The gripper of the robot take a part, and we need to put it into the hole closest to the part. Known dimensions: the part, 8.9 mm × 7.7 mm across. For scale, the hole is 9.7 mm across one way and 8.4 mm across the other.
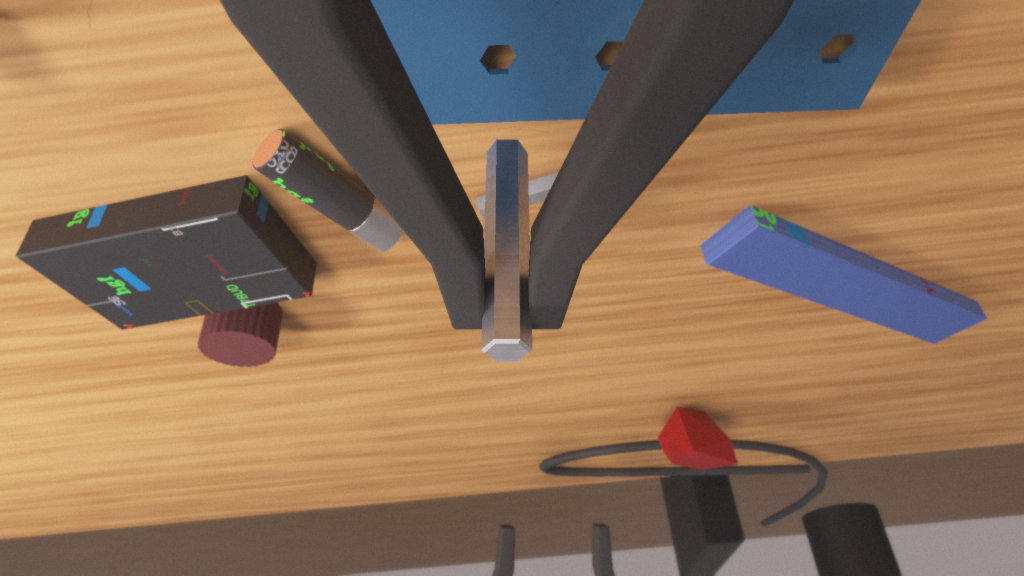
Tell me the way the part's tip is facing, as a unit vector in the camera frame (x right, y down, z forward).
[0.00, -0.83, 0.56]

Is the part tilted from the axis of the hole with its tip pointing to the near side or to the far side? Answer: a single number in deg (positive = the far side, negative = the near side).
-0.9

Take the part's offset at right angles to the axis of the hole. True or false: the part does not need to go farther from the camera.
False

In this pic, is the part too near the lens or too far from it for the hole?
Too near

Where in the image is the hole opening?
(498, 59)

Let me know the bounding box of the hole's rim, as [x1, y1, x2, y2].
[480, 44, 516, 74]

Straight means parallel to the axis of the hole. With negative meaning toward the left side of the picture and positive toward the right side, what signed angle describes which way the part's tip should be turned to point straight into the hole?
-3.4°

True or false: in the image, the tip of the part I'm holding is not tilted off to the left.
True

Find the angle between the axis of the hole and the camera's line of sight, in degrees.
35.1°

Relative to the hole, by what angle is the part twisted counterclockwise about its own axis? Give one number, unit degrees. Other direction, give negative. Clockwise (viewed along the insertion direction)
0.0

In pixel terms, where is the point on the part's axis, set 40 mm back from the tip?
(506, 307)

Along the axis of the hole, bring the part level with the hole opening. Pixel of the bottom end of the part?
(498, 51)

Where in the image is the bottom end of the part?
(507, 150)

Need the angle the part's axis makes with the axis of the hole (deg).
3.5°
